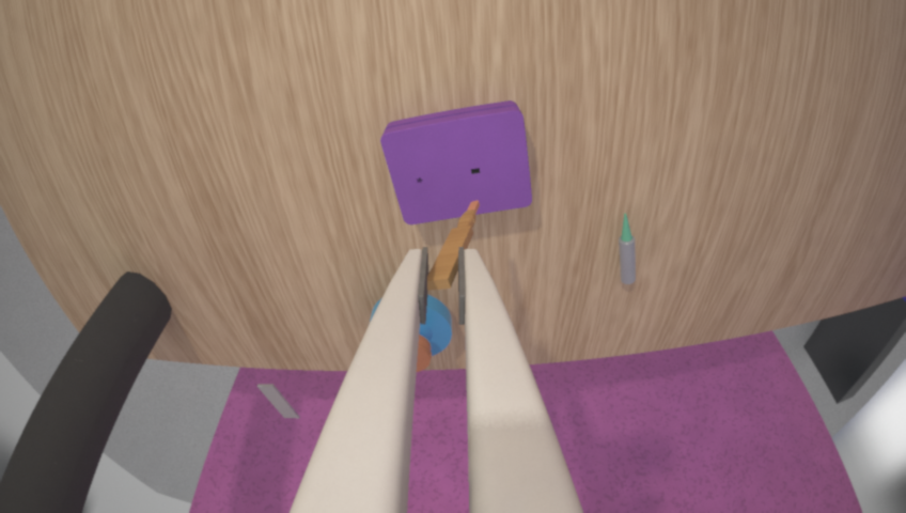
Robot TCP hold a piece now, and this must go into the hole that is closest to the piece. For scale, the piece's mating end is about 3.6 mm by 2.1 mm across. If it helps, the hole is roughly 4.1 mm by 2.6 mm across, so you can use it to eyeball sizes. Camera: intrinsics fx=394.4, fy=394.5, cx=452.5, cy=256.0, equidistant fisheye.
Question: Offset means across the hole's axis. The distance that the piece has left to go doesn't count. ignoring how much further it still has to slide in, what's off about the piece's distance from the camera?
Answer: it's too far
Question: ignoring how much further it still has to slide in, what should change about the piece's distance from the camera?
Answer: make it closer
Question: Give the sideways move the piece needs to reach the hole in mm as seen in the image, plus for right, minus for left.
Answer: +1.2 mm
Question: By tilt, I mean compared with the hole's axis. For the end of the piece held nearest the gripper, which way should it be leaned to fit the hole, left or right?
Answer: right
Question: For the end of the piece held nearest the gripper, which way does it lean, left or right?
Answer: left
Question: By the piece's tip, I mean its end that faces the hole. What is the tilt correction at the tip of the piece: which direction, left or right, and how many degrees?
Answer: Left, 15°
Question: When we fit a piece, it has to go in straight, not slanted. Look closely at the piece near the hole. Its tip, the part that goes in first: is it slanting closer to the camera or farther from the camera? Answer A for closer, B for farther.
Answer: B
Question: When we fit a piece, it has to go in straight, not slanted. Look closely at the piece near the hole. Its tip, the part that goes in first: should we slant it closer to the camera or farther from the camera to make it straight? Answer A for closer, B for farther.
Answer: A
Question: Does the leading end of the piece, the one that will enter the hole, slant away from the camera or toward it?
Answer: away
